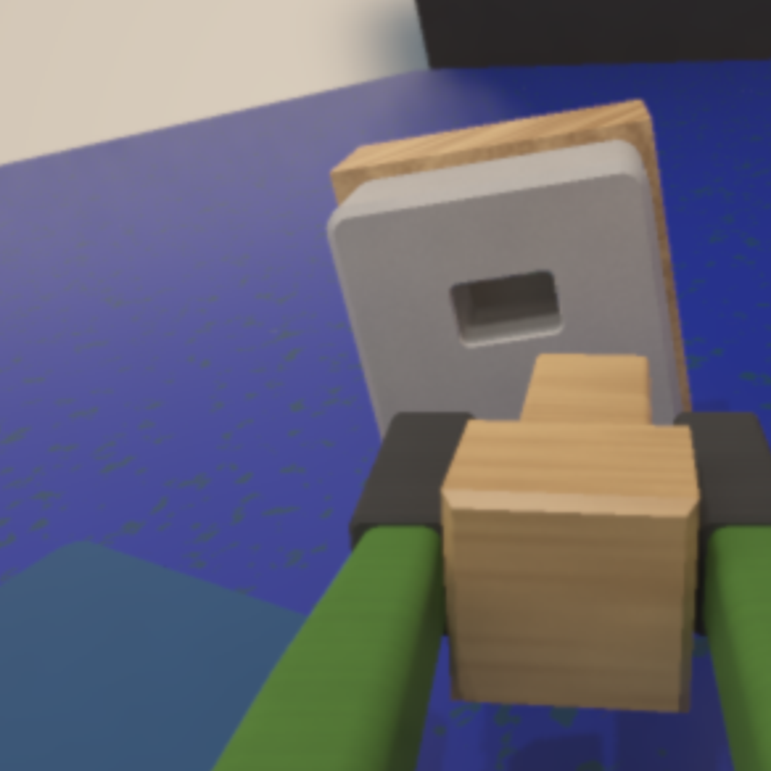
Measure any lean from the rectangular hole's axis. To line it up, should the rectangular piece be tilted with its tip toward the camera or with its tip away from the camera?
Tilt it 2° with its tip toward the camera.
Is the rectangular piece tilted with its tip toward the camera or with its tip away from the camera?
It's tilted 2° with its tip away from the camera.
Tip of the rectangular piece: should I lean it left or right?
Left.
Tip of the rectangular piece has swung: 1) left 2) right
2
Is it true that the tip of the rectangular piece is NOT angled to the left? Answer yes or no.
yes
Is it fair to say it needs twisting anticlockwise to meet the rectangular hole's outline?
Yes
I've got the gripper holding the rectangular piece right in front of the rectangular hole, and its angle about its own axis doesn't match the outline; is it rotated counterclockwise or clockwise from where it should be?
It's rotated 10° clockwise from where it should be.
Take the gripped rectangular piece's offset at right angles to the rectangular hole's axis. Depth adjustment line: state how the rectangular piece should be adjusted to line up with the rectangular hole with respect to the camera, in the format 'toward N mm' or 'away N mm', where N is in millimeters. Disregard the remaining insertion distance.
toward 3.3 mm
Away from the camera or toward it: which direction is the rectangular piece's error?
Away from the camera.
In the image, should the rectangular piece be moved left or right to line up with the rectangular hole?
Left
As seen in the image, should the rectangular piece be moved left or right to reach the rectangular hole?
Left
